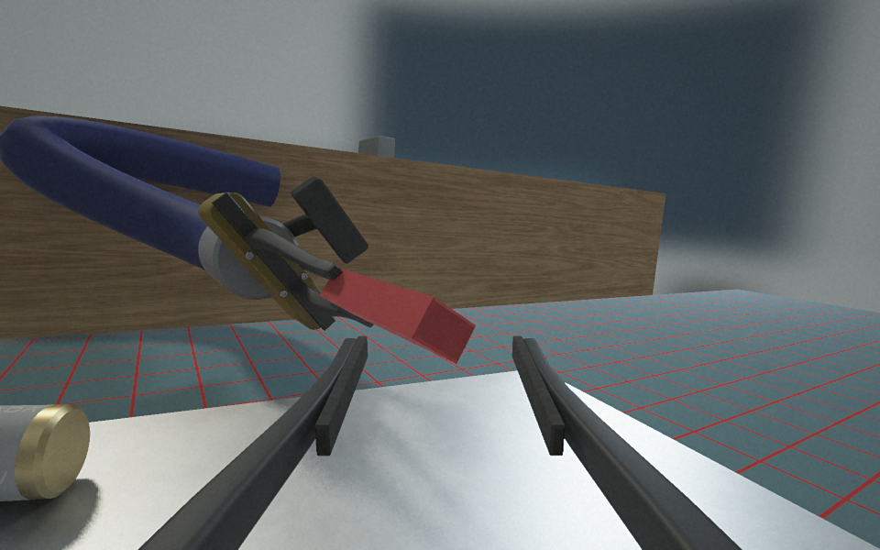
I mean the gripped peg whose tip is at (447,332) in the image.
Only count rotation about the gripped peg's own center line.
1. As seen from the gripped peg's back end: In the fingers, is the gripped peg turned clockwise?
Yes

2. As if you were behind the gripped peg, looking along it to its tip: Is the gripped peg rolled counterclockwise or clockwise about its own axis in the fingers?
Clockwise

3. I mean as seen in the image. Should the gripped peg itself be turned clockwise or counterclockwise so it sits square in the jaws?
Clockwise

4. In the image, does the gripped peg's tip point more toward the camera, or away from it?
Toward
